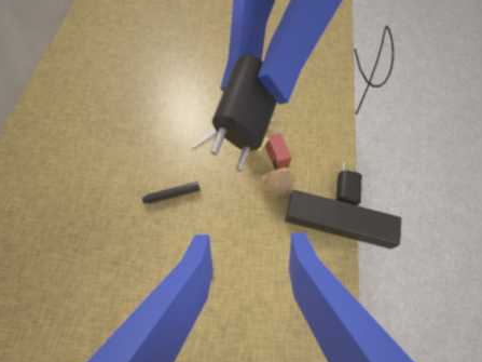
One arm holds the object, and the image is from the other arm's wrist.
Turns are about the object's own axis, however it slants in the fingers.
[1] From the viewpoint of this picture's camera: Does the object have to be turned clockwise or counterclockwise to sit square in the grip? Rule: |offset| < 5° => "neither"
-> clockwise
